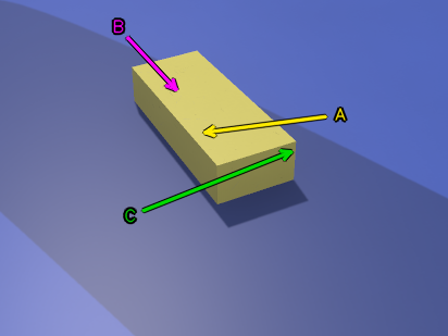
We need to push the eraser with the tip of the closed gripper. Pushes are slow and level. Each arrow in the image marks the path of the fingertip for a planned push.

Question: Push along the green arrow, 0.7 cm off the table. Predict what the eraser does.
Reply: It slides, and turns counterclockwise by about 35° (seen from above).
